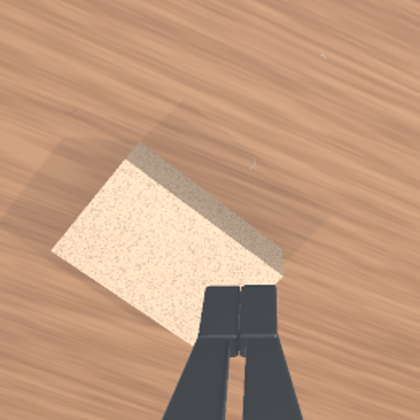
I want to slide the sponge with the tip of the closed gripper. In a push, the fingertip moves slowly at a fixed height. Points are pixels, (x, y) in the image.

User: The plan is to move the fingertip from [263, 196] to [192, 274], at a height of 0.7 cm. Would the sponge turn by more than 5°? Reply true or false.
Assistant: true
